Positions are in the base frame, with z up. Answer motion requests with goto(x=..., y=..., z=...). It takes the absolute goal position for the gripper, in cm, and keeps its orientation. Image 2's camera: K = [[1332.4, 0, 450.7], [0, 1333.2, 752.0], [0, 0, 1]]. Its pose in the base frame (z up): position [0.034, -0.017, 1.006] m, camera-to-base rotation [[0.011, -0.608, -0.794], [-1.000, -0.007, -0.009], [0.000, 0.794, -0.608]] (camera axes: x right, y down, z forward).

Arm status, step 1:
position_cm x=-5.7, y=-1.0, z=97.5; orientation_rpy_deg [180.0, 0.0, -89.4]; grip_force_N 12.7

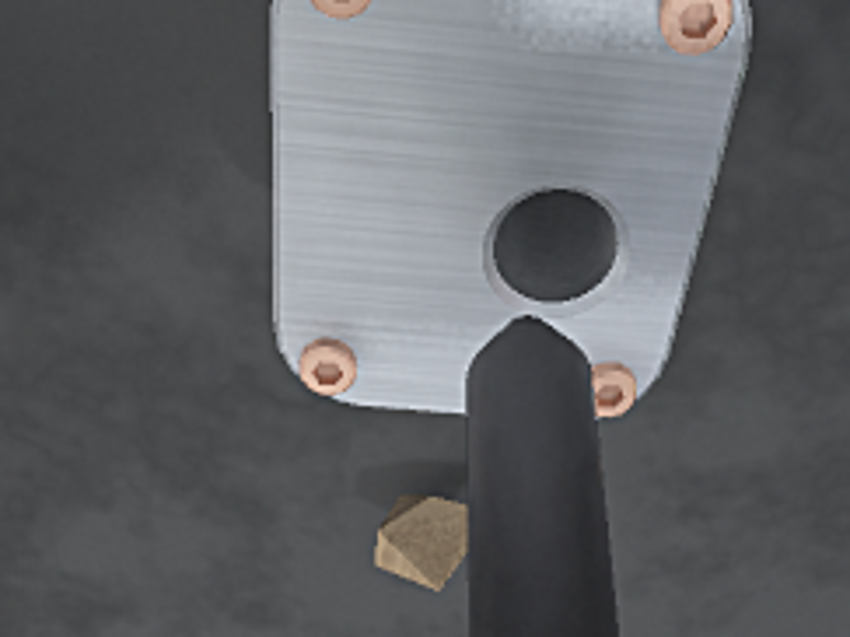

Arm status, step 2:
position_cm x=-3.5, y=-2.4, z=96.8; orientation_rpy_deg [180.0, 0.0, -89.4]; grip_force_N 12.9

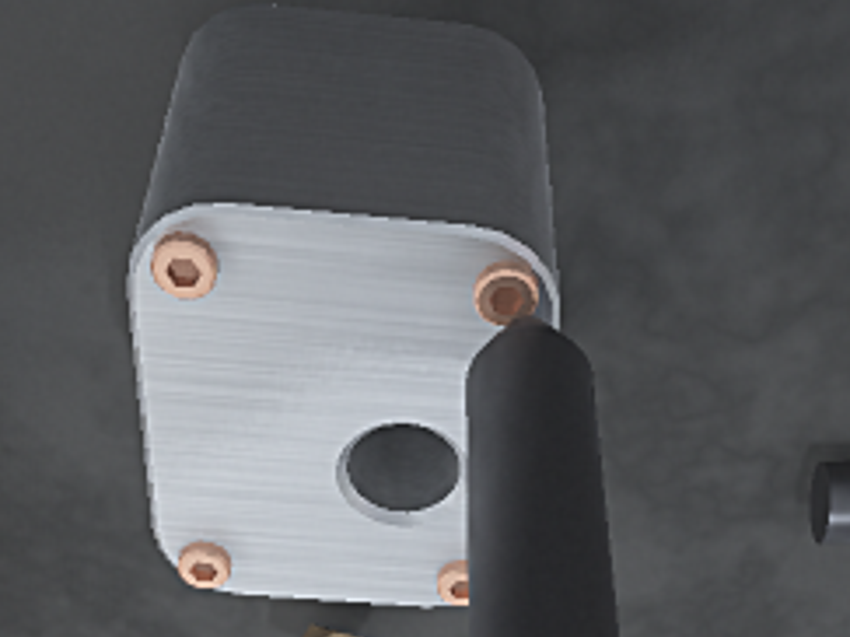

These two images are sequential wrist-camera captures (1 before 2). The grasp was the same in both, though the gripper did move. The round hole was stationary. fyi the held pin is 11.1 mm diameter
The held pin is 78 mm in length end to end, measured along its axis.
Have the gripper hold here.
goto(x=-3.5, y=-2.4, z=96.8)
